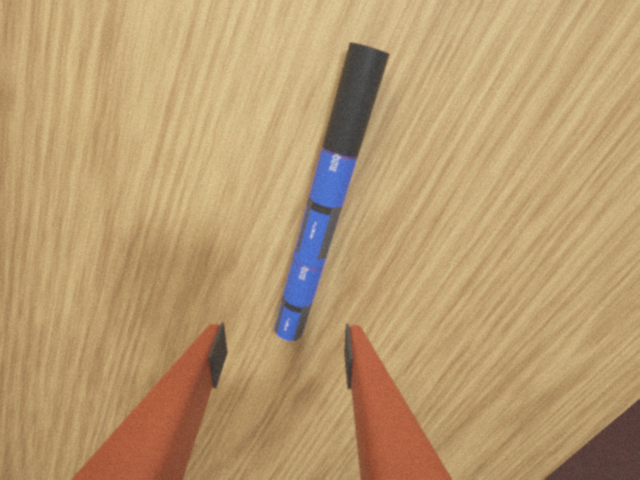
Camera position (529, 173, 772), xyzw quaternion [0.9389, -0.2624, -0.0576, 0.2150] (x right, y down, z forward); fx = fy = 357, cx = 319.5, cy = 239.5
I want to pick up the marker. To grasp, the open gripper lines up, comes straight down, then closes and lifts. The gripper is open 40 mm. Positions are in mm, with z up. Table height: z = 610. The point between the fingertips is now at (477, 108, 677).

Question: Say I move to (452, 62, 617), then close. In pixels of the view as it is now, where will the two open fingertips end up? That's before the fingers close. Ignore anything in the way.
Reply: (267, 338) and (339, 338)

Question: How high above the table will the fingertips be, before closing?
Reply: 7 mm

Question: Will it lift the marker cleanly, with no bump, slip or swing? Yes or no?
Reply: No
